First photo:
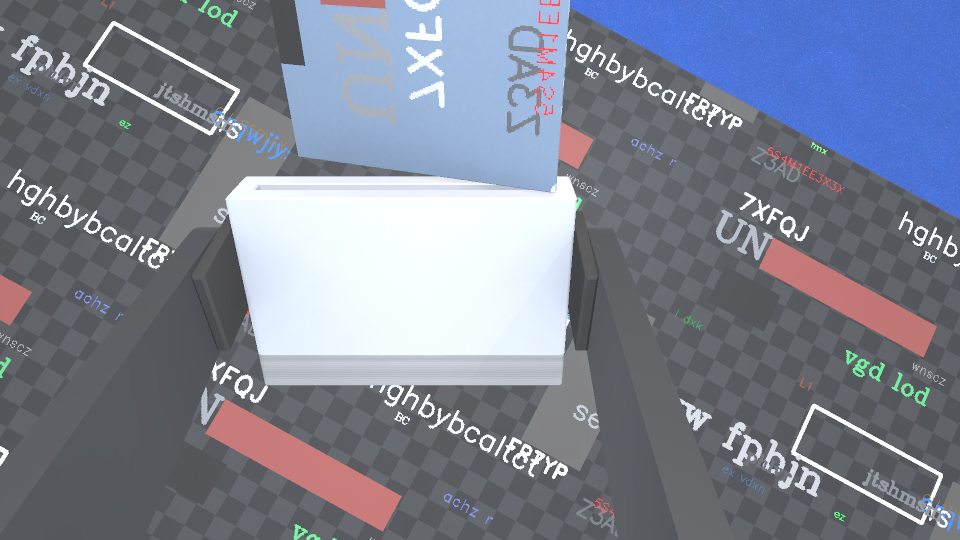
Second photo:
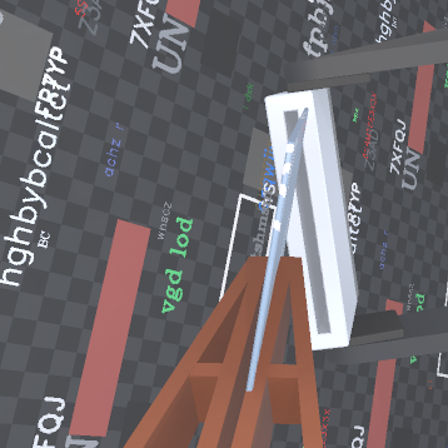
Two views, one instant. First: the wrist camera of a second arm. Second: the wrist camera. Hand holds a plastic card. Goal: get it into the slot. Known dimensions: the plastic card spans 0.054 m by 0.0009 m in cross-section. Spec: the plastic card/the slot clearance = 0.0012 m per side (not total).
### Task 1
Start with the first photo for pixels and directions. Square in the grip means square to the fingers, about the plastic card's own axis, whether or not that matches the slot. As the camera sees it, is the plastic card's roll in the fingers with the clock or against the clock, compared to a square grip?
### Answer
with the clock
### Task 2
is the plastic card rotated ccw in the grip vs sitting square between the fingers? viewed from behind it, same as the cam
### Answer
no
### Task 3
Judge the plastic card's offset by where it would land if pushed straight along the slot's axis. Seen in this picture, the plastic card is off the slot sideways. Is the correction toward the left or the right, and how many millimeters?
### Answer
Toward the left, 3 mm
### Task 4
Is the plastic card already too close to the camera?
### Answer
No
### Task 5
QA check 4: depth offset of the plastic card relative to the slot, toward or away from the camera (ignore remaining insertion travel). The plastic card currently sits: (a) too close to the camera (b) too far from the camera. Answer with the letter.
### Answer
b
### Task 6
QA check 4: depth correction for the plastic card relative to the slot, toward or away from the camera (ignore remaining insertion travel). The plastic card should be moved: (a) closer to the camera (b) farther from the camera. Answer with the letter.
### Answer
a
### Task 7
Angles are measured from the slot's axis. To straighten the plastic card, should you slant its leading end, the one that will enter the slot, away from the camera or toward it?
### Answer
toward
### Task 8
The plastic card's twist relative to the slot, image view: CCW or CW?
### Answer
CW
